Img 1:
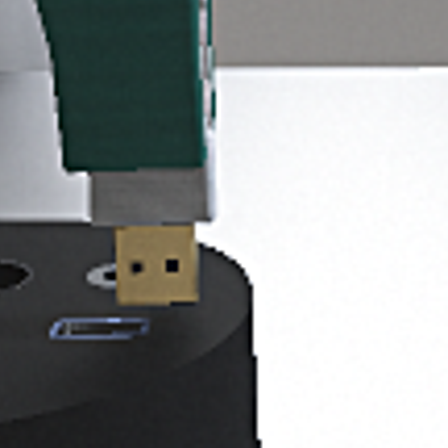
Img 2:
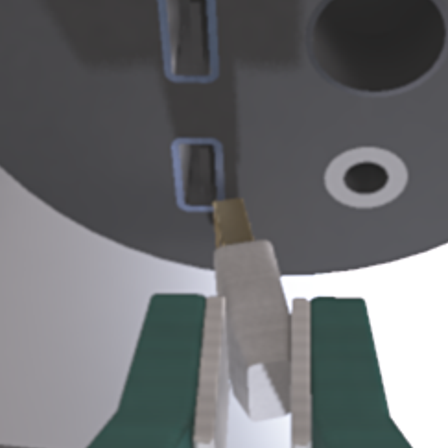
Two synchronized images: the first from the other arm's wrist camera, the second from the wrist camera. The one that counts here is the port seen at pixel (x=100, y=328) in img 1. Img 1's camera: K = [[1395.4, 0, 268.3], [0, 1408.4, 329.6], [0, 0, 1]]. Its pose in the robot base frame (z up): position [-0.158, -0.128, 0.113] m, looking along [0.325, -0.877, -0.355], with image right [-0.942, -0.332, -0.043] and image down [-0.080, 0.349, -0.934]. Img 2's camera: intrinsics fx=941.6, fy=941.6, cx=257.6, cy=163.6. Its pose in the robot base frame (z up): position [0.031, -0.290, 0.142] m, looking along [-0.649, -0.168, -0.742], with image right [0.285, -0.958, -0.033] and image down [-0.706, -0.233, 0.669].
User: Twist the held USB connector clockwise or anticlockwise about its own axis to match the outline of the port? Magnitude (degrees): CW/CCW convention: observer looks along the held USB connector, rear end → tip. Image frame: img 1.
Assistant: 0°

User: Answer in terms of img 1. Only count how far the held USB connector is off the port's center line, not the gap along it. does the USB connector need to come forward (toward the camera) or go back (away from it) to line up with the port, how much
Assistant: forward, 3.0 mm

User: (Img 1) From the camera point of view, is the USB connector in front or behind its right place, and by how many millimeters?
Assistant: Behind, 3.0 mm

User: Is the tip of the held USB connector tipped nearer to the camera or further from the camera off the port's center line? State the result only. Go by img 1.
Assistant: Nearer

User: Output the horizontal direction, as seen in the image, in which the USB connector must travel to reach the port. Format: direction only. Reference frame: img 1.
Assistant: left

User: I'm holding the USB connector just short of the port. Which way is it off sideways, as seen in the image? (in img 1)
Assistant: Right.

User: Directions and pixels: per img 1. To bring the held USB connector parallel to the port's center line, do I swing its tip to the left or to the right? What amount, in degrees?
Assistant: Right, 2°

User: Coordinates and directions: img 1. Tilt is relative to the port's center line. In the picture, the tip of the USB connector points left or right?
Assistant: left
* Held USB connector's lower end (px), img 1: (158,302)
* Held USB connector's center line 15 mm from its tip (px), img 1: (154,203)
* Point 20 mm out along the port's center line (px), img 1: (88,199)
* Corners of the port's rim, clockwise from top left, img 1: (61,323), (144,321), (139,333), (55,335)
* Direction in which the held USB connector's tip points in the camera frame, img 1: [0.03, 0.99, 0.13]
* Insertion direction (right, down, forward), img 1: [0.04, 0.93, 0.36]
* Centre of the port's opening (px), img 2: (199,175)
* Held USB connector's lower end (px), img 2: (229,226)
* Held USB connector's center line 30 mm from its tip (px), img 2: (268,387)
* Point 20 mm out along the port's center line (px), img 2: (187,276)
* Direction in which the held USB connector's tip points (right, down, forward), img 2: [-0.20, -0.66, 0.73]
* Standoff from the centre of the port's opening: 2.2 mm
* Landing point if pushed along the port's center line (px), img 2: (230,216)
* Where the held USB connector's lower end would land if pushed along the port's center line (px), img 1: (159,316)

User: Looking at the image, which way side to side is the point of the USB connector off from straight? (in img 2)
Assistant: Left

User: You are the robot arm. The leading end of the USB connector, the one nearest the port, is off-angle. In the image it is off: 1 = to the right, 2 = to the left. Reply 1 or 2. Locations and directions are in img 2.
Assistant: 2
